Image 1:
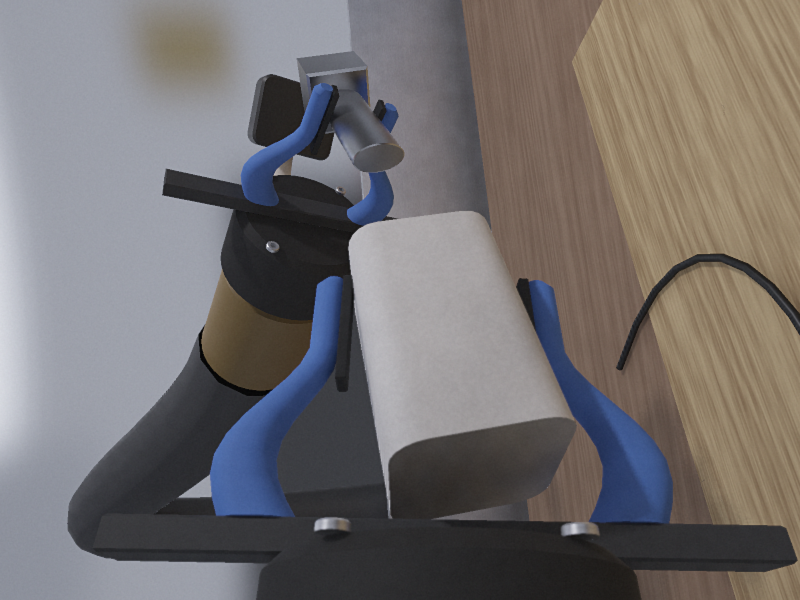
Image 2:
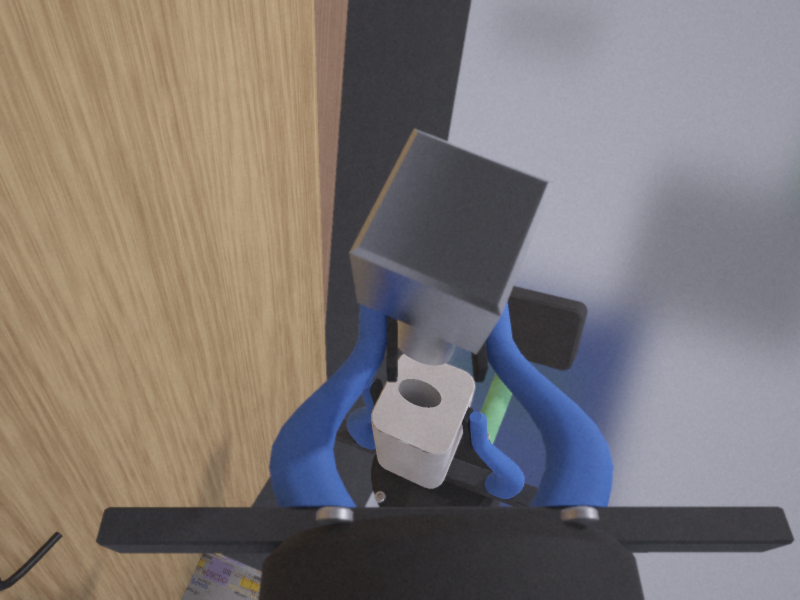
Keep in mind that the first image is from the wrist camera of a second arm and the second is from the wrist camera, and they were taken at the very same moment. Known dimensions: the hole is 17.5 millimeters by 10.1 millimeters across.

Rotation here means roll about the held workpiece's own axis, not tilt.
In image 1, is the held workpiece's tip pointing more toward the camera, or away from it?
toward
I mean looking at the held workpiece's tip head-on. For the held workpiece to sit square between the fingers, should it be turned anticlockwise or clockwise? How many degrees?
24° clockwise
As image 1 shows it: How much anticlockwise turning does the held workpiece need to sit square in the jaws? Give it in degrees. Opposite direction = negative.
-24
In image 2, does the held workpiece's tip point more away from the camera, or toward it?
away
